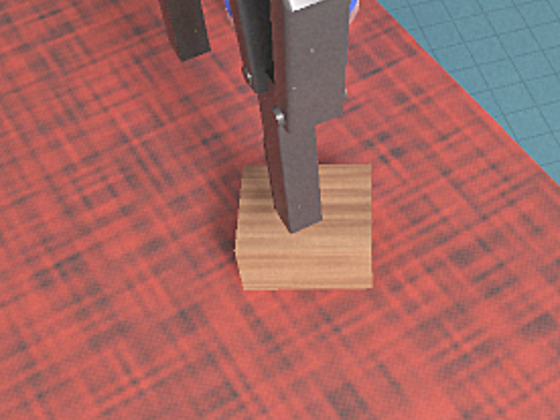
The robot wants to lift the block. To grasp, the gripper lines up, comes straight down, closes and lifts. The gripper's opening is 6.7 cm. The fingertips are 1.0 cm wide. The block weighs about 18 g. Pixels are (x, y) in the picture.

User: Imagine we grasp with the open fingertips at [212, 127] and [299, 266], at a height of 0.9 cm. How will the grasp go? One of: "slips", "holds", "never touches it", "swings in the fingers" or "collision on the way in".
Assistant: collision on the way in
